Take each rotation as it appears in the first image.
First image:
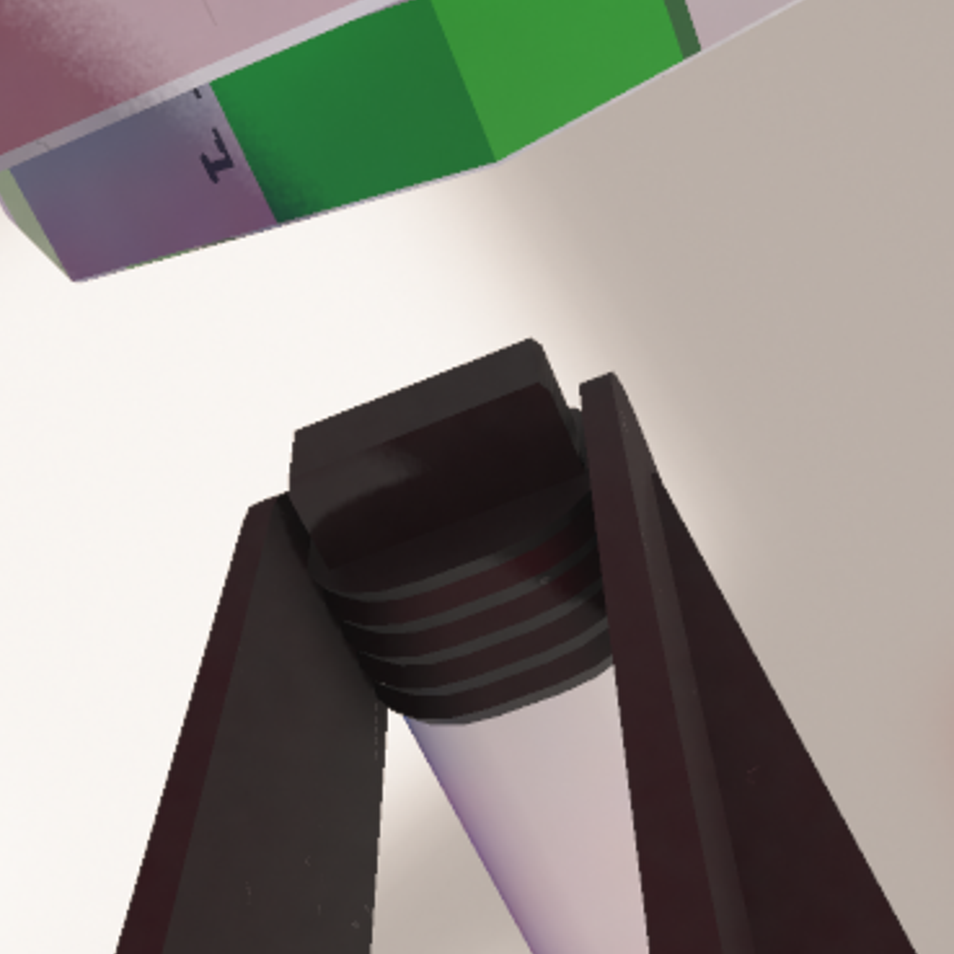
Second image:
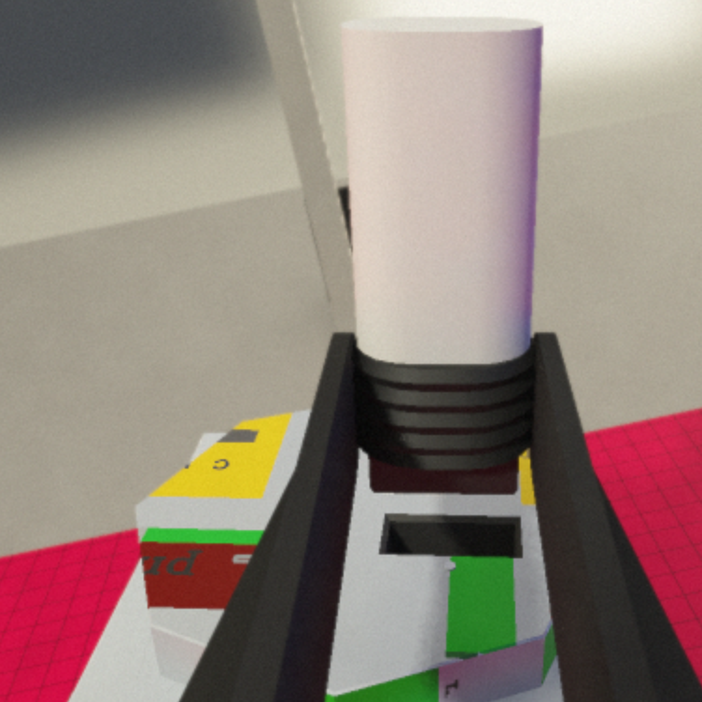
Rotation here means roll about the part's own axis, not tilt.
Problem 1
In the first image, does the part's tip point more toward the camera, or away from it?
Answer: toward

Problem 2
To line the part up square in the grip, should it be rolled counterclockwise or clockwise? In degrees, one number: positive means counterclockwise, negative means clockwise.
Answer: -2
